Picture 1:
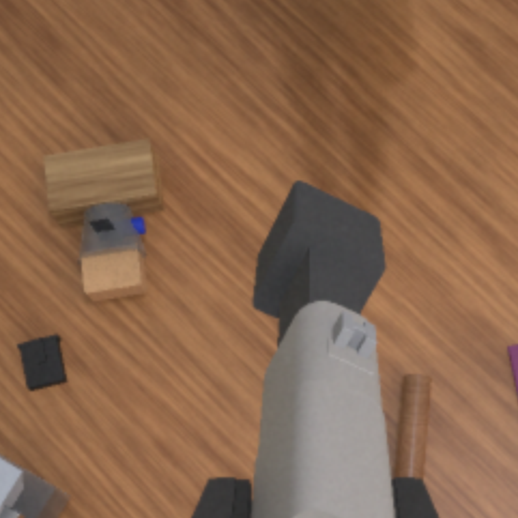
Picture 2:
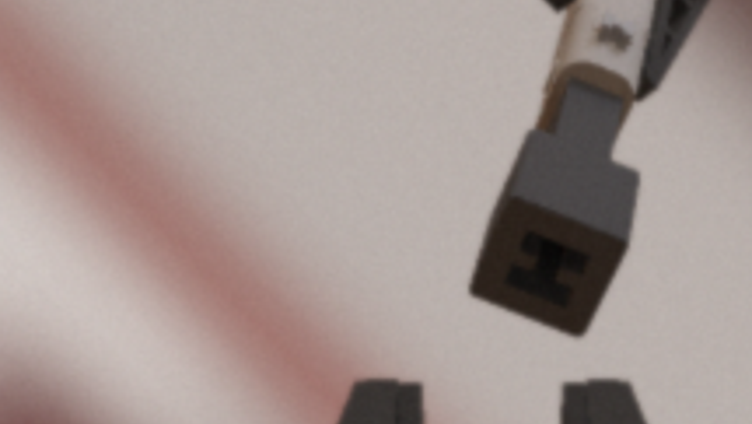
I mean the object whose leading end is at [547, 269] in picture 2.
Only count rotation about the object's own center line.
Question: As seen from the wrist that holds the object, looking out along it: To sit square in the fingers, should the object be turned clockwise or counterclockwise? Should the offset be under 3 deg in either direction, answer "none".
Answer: counterclockwise

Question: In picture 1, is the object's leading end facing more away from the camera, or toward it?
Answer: away

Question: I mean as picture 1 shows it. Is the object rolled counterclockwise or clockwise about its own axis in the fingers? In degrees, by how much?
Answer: 26.4 deg clockwise
